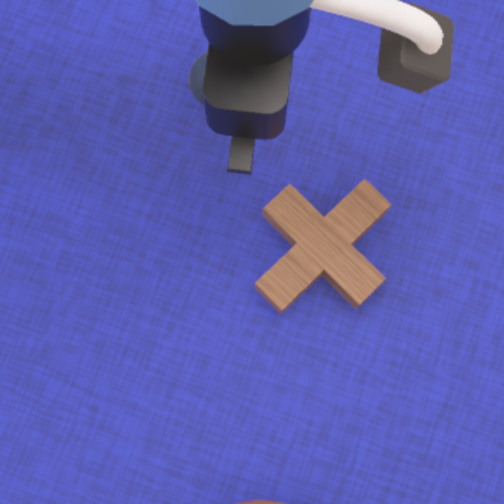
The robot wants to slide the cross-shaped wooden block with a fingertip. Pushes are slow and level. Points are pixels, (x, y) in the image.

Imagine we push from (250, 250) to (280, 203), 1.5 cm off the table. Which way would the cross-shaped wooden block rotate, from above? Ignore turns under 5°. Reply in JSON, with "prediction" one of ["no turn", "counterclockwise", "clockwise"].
{"prediction": "clockwise"}
